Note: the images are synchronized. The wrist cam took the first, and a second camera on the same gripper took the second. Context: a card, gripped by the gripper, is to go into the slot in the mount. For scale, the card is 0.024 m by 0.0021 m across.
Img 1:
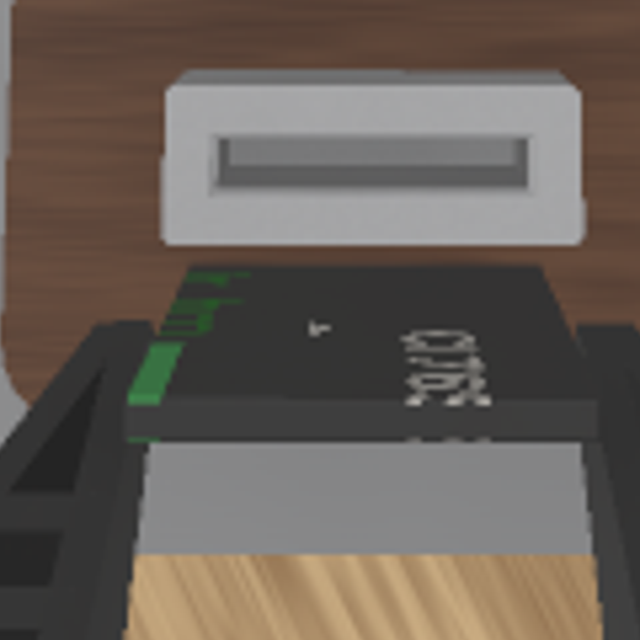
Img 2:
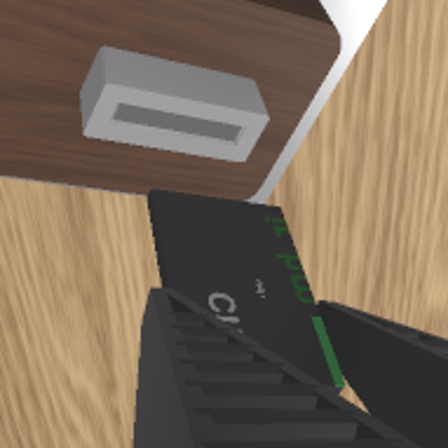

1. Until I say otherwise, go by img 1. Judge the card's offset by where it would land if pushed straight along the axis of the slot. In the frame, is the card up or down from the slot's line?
It's down from the line in the frame.
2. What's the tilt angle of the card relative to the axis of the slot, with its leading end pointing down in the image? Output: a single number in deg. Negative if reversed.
0
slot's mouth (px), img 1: [373, 164]
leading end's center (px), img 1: [365, 278]
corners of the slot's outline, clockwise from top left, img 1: [217, 139], [528, 140], [529, 189], [216, 189]
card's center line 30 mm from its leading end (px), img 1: [364, 409]
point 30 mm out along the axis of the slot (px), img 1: [374, 237]
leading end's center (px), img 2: [215, 201]
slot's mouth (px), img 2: [179, 125]
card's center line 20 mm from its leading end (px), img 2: [244, 308]
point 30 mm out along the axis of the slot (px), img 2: [211, 252]
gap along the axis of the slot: 22.9 mm
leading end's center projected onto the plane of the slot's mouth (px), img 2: [191, 110]
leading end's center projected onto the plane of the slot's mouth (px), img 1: [365, 215]
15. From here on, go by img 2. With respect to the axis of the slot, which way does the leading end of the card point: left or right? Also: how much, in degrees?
0 deg
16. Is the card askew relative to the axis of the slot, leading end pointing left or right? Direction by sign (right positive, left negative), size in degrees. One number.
0
